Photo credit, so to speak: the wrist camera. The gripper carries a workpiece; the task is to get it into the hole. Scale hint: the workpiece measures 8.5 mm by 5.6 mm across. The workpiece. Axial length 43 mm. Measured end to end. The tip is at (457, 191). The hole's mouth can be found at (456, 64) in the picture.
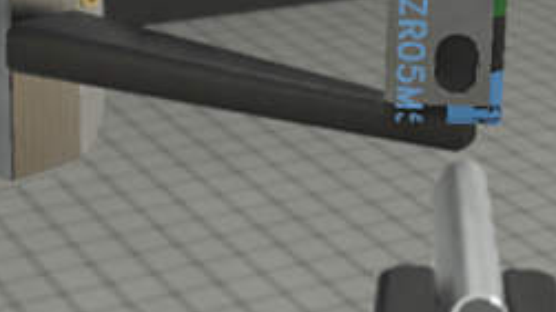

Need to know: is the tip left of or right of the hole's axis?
Left
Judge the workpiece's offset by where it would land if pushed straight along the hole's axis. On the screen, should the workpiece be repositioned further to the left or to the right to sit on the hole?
It should be repositioned further to the right.
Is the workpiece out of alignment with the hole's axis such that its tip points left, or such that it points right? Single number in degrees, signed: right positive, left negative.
0
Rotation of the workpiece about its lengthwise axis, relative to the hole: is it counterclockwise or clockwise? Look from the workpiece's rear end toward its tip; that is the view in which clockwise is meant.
Clockwise
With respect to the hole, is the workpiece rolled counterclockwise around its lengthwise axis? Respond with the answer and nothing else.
No
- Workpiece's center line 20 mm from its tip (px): (464, 249)
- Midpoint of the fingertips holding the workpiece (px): (467, 283)
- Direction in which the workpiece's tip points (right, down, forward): [-0.02, -0.10, 0.99]
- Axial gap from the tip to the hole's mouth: 53 mm
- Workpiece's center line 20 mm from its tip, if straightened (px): (463, 257)
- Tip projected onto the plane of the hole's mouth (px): (446, 66)
